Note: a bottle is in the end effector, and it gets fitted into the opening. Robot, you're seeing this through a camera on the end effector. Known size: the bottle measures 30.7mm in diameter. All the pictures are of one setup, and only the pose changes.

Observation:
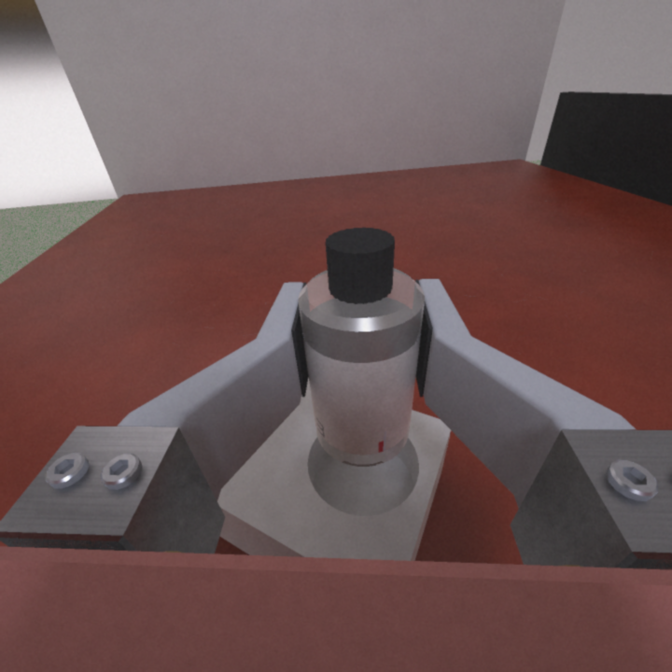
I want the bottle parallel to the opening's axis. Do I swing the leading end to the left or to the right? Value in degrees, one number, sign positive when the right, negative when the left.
0
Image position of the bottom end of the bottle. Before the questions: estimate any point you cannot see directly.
(362, 428)
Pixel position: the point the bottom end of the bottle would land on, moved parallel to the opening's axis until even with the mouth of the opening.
(362, 459)

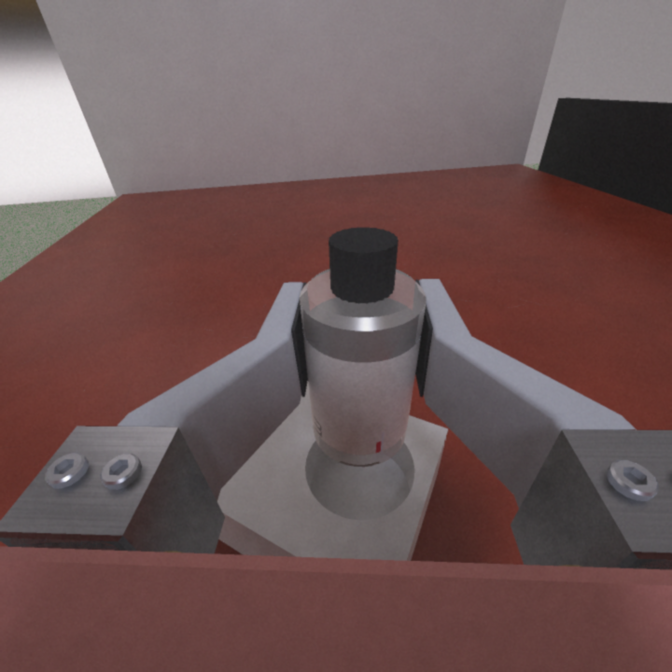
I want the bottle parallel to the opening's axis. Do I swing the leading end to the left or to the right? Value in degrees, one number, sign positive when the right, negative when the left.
1
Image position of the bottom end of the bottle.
(359, 429)
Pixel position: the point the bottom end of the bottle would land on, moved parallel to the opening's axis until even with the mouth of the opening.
(359, 465)

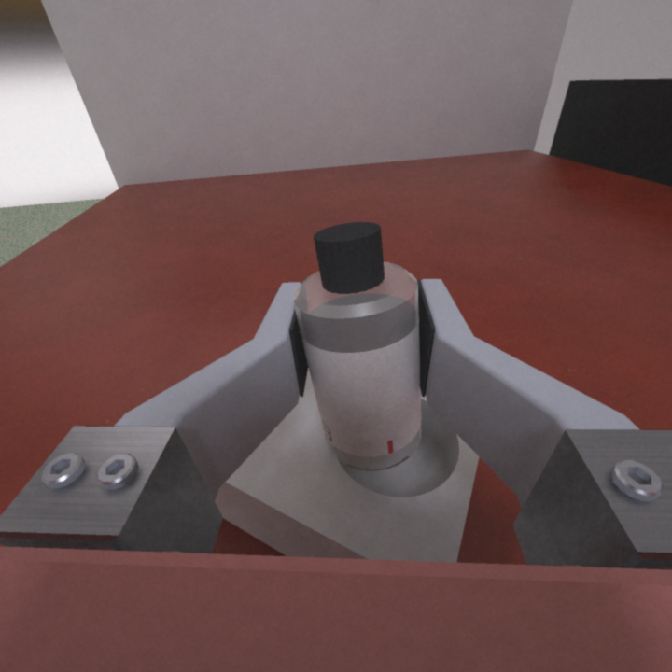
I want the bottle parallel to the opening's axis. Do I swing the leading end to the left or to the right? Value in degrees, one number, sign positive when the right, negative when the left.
-6
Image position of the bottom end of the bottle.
(373, 434)
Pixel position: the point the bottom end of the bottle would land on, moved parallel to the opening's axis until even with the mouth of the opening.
(372, 438)

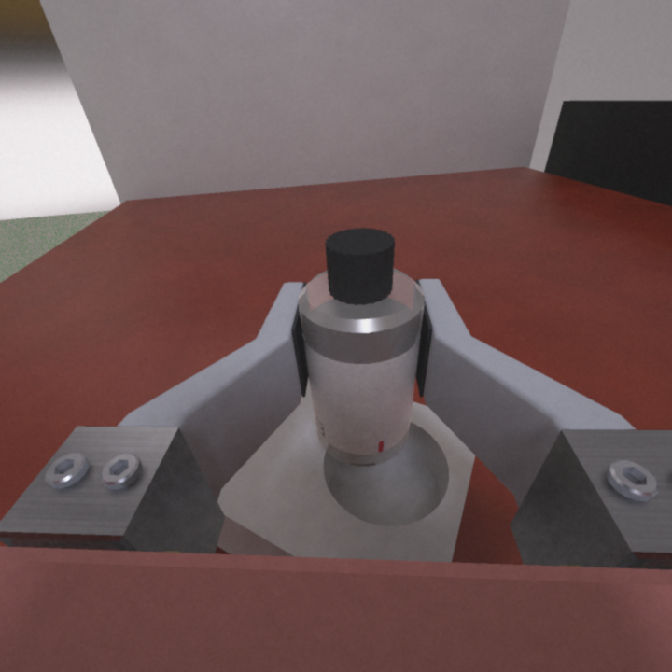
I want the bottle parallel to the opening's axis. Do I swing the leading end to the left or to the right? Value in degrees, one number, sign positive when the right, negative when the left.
0
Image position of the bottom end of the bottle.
(362, 428)
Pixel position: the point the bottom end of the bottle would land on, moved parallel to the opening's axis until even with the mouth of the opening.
(362, 442)

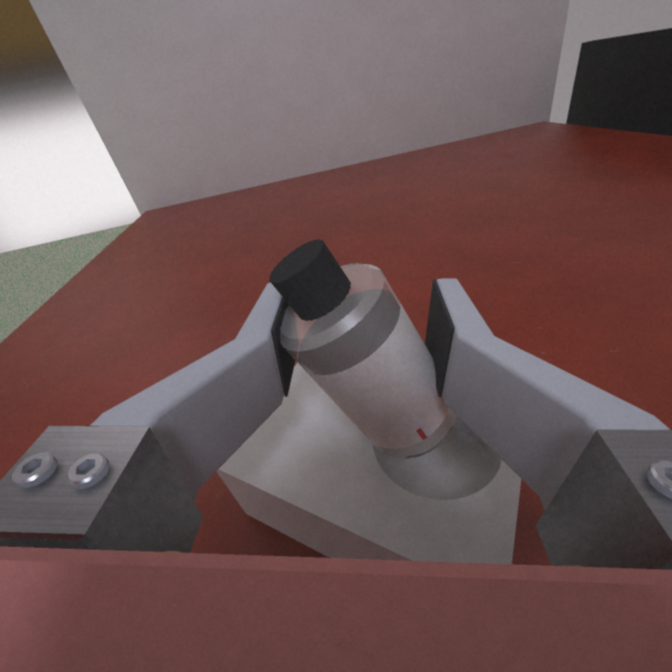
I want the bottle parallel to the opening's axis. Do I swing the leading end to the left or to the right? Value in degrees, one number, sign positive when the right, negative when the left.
-21
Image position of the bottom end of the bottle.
(412, 417)
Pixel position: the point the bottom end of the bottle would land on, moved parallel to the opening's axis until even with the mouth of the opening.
(413, 429)

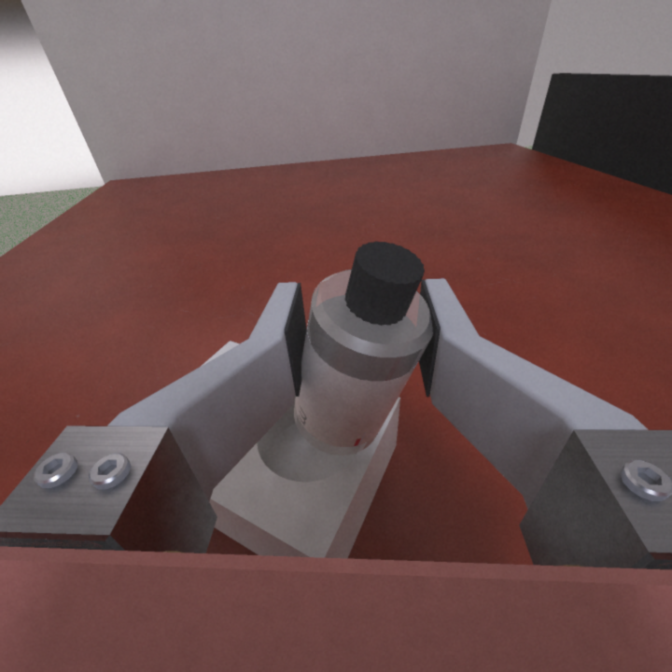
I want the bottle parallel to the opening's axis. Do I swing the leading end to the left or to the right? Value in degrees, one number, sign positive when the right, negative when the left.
12
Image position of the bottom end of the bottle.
(336, 415)
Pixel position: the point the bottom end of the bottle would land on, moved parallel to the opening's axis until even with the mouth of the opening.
(338, 436)

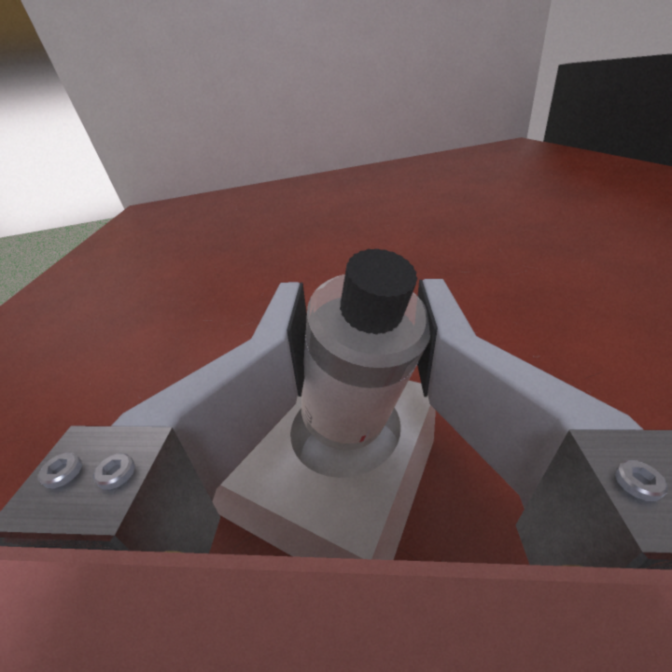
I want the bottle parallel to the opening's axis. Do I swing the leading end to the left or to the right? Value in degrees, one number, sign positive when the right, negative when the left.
12
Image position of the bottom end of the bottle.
(343, 410)
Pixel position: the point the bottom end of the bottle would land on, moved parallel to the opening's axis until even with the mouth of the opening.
(345, 420)

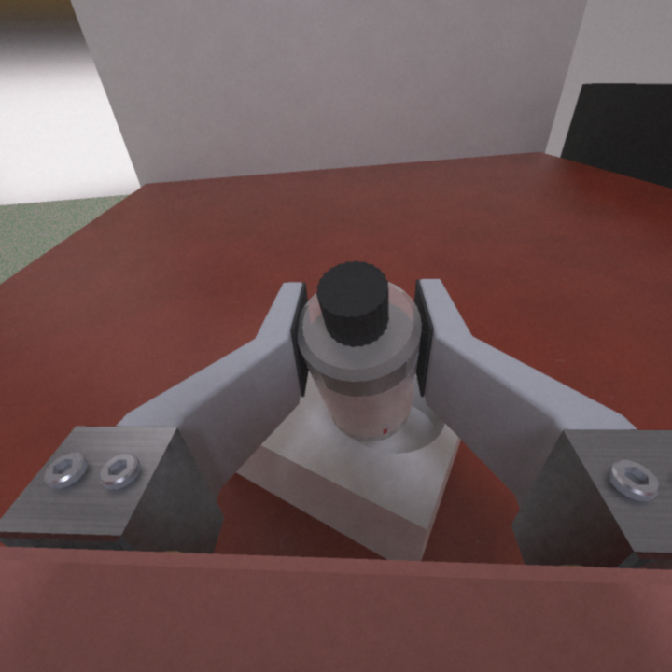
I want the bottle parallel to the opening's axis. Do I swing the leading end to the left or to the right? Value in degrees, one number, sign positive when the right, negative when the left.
-2
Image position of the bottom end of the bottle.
(369, 401)
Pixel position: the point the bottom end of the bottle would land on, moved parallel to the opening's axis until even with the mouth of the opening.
(369, 410)
